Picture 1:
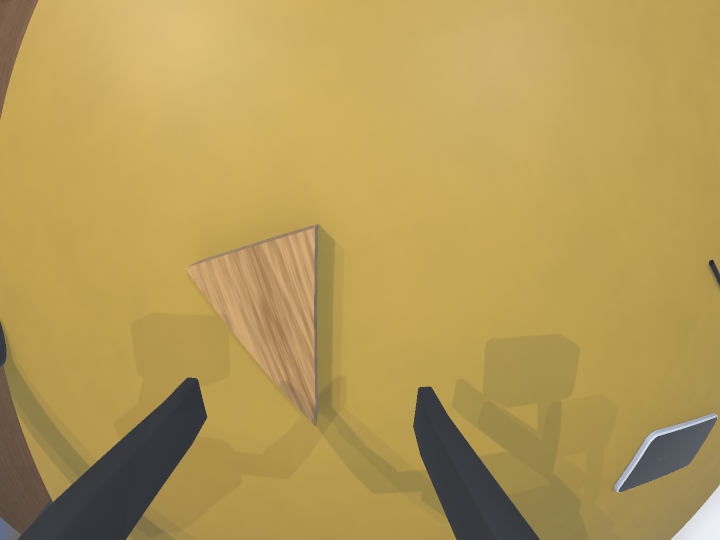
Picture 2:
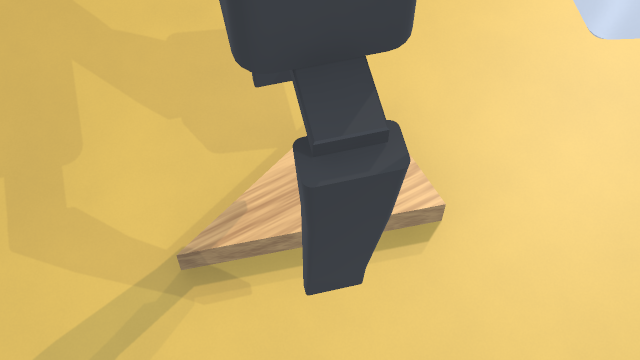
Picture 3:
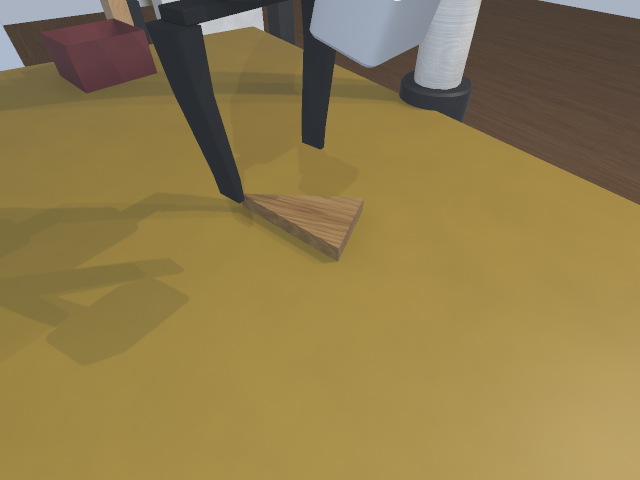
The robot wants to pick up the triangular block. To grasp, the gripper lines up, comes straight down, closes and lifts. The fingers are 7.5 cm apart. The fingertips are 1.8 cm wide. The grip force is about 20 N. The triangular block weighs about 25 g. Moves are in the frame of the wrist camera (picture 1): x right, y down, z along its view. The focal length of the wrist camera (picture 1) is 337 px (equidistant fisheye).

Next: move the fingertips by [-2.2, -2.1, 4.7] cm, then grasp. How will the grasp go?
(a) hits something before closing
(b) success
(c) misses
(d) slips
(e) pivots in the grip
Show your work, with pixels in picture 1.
Open fingertips: [200, 320] and [352, 326]
Their height above the table: 0.7 cm
Way in: clear.
The fingers overlap it by 0.7 cm from their tips.
Width at the pads: 4.4 cm
Once gripped, the pads press on it about 20° from head-on.
Weight: about 25 g
Center of mass: [273, 312], 0.6 cm horizontally from the middle of where it's gripped
The pads can hold that.
Answer: b
